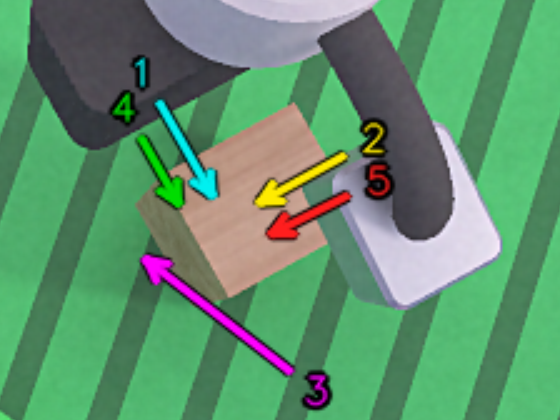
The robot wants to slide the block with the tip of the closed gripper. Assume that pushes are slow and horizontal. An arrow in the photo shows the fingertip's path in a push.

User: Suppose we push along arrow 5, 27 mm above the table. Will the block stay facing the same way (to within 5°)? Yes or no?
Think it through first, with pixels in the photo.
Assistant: The push goes from (346, 196) to (271, 233).
In the photo, it goes mostly left.
The center of mass is at (239, 213). Projected to the push's height, it's at (233, 216).
The push's line passes below the center of mass.
Pushing left, below the center of mass, turns it clockwise.
Answer: No
